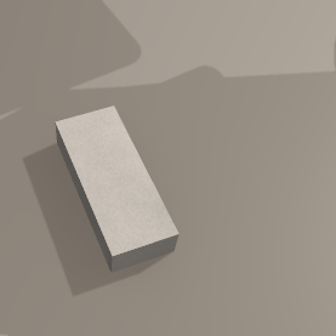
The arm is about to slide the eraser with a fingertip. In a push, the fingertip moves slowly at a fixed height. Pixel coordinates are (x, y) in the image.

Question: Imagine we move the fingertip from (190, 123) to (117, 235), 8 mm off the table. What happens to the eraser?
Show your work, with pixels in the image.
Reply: In the image, it goes mostly down.
The center of mass is at (112, 184).
The push's line passes right of the center of mass.
Pushing down, right of the center of mass, turns it clockwise.
Answer: It slides, and turns clockwise by about 35° (seen from above).
